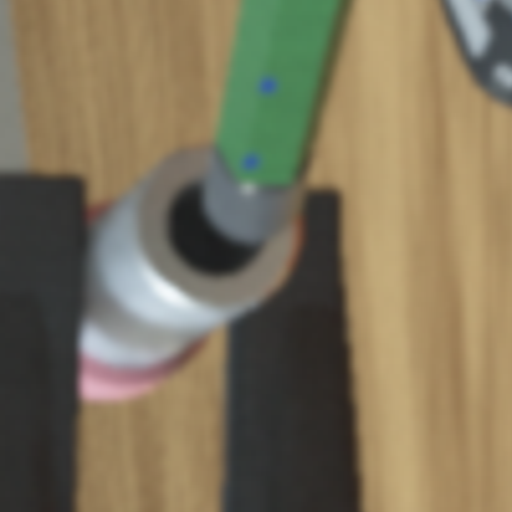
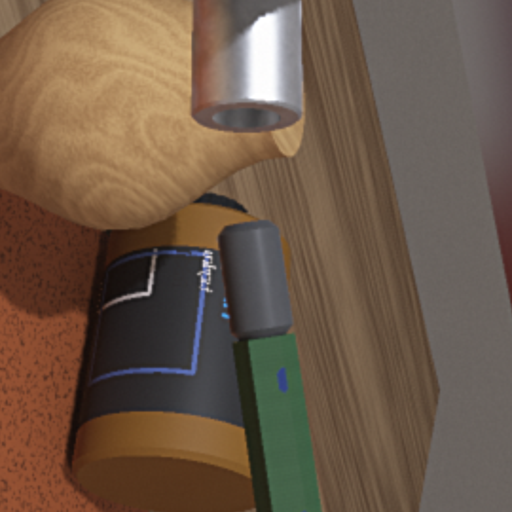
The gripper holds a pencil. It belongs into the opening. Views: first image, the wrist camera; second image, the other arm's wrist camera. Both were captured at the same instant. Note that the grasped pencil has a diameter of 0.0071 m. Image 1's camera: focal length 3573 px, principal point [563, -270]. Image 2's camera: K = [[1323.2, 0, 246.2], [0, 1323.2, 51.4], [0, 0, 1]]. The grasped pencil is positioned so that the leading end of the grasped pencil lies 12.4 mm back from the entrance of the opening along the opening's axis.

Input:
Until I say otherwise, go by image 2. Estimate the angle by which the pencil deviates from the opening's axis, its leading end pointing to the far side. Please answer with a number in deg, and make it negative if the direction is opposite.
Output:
-9

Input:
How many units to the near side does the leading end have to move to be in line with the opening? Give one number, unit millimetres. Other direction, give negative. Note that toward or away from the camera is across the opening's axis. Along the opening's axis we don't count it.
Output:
0

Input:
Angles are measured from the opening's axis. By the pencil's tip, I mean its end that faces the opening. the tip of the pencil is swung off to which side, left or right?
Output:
left

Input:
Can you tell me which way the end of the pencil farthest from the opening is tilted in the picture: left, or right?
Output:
Right
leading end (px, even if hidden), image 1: [252, 199]
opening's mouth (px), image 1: [216, 225]
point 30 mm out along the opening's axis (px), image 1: [307, 157]
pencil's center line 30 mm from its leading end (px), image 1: [285, 55]
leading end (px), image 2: [246, 223]
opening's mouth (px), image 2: [246, 118]
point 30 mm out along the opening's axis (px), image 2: [246, 382]
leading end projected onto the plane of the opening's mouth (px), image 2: [246, 118]
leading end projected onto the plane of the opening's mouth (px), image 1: [217, 225]
